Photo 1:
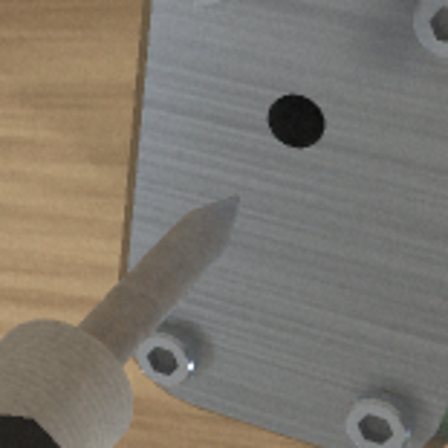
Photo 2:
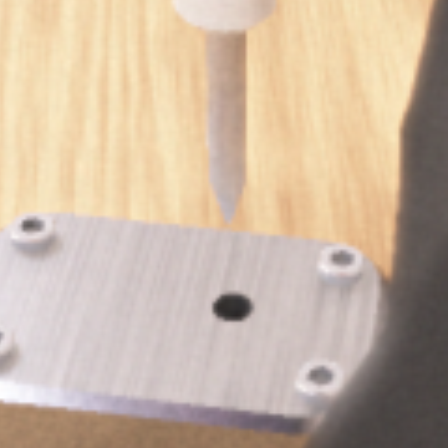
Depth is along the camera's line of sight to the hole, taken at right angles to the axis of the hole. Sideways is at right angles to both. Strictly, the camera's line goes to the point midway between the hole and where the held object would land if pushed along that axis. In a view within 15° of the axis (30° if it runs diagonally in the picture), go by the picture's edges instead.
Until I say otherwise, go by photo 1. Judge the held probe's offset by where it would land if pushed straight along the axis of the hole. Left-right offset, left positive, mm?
-1 mm
